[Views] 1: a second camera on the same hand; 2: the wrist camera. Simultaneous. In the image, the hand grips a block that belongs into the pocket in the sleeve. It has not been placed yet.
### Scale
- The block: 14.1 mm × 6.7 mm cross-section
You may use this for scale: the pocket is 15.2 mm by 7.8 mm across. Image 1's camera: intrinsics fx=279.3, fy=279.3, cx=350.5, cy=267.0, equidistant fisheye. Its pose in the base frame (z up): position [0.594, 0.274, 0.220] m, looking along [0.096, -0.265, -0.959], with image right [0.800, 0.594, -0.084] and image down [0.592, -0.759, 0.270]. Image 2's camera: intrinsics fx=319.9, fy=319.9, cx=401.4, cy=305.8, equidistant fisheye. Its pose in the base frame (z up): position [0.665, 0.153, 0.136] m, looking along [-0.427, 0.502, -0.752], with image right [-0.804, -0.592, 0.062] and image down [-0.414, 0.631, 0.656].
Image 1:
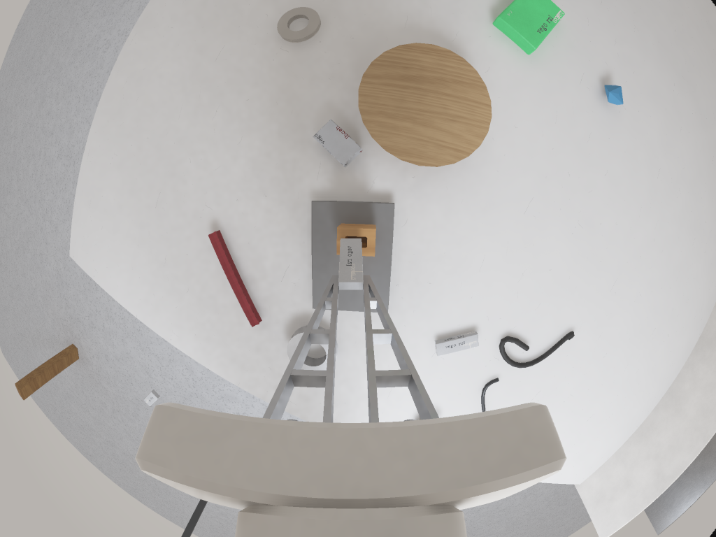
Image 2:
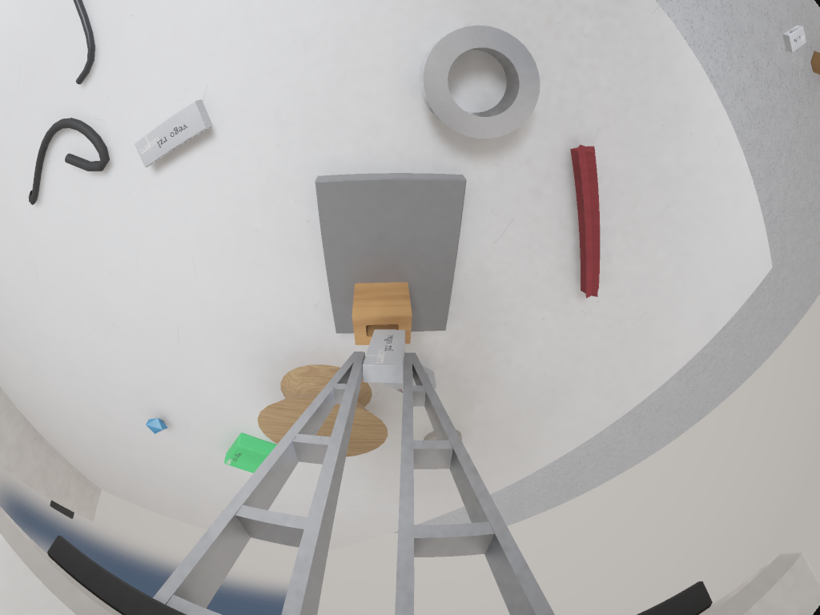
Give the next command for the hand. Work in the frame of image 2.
Tilt the block's back end 4.6° right and 27.8° away from the camera, pivoting on its tip. Move the block 3 mm left. Then push it straight in.
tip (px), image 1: [350, 242]
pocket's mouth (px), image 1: [356, 242]
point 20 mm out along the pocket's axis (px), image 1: [353, 247]
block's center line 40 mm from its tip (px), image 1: [350, 286]
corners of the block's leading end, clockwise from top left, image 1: [340, 238], [361, 238], [361, 246], [340, 246]
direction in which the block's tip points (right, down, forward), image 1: [0.00, -0.69, 0.73]
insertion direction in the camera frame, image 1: [0.08, -0.27, 0.96]
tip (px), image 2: [389, 336]
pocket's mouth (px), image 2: [382, 330]
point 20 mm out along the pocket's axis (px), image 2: [383, 364]
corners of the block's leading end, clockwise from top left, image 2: [374, 329], [405, 329], [405, 343], [374, 343]
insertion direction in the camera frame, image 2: [-0.06, -0.66, 0.75]
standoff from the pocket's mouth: 3 mm
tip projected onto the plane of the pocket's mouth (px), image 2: [389, 331]
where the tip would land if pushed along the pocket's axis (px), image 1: [351, 241]
